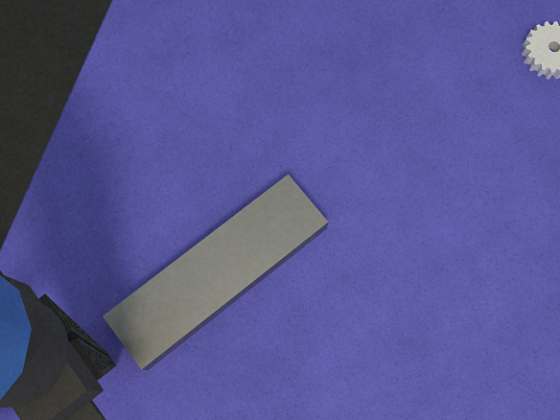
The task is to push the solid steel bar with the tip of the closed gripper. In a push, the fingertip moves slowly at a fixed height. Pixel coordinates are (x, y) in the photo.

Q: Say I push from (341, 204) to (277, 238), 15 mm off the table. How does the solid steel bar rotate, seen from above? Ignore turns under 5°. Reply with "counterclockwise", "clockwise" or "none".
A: none

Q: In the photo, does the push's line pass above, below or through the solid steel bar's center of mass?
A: Through it

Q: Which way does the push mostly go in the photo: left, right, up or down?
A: left
